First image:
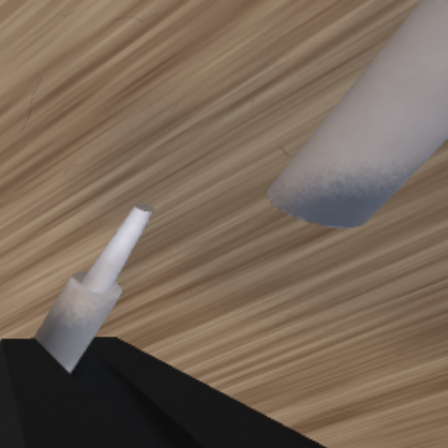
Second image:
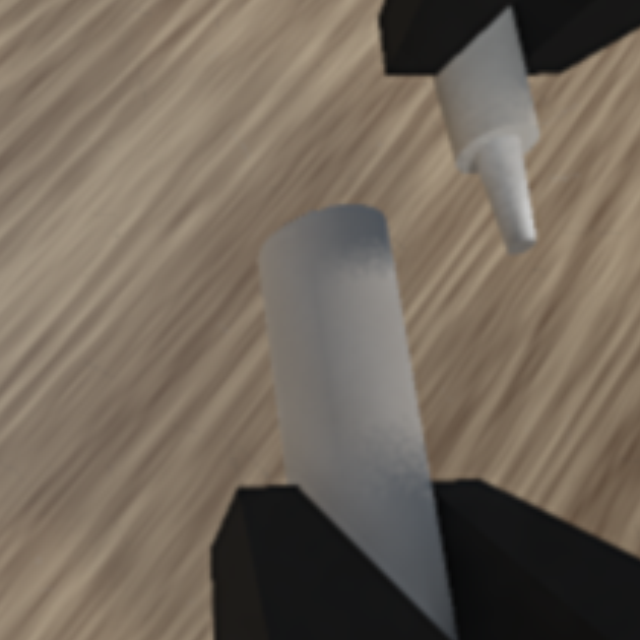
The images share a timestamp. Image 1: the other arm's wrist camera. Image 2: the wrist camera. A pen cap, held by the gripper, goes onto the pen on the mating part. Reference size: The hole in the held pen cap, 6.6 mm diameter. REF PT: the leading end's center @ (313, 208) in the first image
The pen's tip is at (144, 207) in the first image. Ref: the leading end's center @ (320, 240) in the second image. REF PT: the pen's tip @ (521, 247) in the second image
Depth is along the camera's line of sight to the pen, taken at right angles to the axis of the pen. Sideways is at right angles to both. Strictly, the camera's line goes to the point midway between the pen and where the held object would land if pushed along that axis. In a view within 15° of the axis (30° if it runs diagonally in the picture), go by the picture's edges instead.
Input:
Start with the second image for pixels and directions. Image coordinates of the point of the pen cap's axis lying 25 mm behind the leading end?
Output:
(363, 529)

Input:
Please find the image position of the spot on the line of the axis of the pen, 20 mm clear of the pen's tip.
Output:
(577, 473)

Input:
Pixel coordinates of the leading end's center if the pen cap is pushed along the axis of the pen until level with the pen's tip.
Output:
(319, 237)

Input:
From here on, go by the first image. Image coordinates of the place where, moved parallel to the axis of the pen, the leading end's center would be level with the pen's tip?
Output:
(310, 210)

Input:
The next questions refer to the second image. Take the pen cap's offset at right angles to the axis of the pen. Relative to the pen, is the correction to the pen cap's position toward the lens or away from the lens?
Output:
Away from the lens

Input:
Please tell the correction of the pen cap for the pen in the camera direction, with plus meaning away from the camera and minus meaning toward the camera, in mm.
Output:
+11.6 mm

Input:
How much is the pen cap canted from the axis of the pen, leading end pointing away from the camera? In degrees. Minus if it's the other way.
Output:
+1

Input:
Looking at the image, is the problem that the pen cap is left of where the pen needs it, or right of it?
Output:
It's left of it.

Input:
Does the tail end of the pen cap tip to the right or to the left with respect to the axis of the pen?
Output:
left

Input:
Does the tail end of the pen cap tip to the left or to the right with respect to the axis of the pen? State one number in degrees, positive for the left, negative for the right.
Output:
+2
